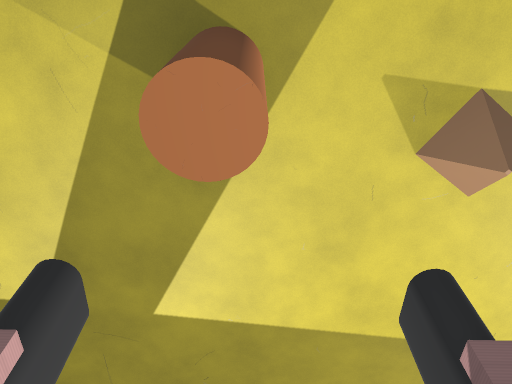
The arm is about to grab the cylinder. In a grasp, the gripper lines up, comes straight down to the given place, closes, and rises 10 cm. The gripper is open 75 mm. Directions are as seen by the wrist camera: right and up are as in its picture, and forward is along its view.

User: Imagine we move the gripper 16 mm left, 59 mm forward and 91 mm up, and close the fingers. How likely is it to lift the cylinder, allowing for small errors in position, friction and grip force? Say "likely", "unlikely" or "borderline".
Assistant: unlikely
